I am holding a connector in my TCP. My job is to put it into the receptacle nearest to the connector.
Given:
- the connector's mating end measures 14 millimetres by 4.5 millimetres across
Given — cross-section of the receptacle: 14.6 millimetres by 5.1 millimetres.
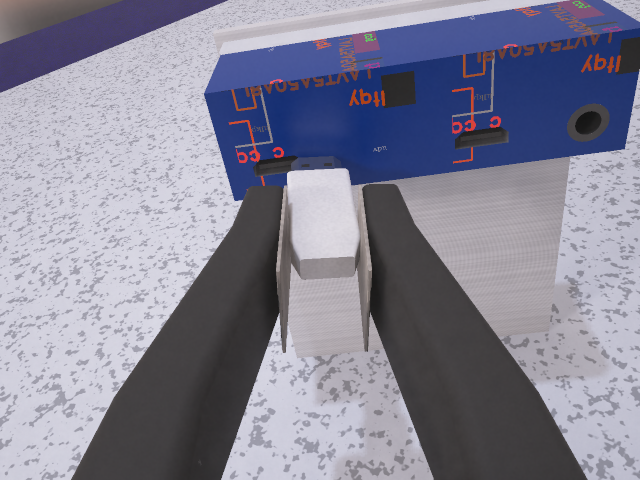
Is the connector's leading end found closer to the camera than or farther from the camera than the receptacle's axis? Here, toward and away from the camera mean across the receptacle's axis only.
Closer

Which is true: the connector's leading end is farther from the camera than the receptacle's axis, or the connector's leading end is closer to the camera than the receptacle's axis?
Closer

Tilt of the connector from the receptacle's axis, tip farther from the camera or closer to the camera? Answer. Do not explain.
Closer

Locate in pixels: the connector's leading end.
(315, 163)

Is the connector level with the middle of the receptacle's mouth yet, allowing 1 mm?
Yes

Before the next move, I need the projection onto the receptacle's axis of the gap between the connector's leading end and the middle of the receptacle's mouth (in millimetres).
0.8

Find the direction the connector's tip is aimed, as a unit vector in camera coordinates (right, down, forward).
[-0.07, -0.67, 0.74]

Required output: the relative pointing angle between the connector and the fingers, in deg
7

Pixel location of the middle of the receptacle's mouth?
(278, 165)

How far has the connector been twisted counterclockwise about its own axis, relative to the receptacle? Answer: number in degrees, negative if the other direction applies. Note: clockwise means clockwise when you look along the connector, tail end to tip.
-8

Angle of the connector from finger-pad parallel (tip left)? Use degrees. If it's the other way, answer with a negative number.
4

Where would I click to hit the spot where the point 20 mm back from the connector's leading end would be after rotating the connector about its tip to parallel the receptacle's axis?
(315, 201)

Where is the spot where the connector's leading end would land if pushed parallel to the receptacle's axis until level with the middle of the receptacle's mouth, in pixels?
(315, 161)

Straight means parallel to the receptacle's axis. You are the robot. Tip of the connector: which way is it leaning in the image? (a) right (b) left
b

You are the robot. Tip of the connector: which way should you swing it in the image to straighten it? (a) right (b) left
a
